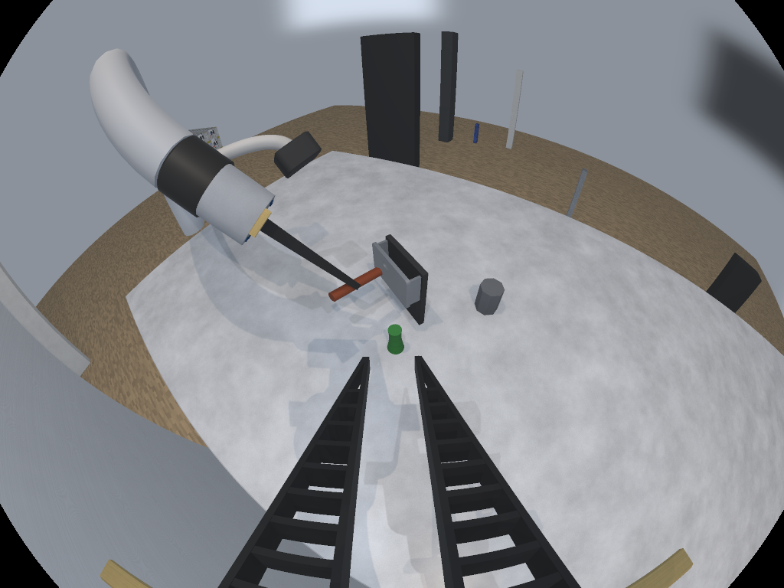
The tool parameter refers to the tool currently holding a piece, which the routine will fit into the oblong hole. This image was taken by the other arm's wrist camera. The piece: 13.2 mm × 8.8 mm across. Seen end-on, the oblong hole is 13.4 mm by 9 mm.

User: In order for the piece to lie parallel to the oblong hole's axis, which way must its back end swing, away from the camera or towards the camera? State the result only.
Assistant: Away

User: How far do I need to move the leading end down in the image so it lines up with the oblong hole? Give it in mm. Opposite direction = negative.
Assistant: -2.3

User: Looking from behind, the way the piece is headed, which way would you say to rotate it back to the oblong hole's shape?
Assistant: Clockwise.

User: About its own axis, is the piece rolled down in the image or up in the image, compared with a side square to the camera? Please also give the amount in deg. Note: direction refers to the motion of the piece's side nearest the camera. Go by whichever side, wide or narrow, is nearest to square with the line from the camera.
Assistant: Unclear from this view: probably between 4° up and 34° down. I'd look again from closer, or from another side.

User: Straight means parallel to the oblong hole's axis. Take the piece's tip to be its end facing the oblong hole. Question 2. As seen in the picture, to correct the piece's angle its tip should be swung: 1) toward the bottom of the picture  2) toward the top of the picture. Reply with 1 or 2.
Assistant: 1

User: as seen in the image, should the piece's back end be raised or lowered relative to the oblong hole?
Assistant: it should be raised.

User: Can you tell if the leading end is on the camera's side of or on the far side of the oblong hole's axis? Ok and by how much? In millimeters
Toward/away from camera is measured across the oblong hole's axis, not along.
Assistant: Hard to tell from this view: probably between 9.0 mm to the camera's side and 6.0 mm to the far side. A closer look or another angle would help.
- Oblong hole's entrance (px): (385, 265)
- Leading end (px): (378, 271)
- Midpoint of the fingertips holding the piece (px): (355, 285)
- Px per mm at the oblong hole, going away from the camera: 0.3
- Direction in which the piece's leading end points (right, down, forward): [0.75, -0.46, 0.48]
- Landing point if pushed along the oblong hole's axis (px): (387, 267)
